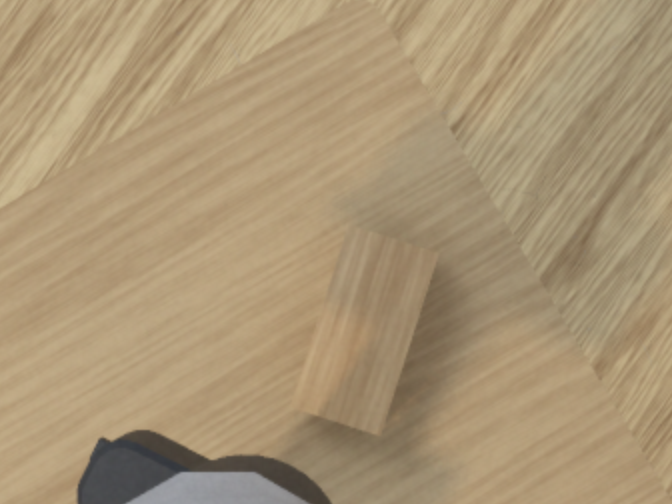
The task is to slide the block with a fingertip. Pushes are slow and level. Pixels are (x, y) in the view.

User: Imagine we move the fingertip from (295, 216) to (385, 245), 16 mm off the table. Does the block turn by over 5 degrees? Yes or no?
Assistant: Yes
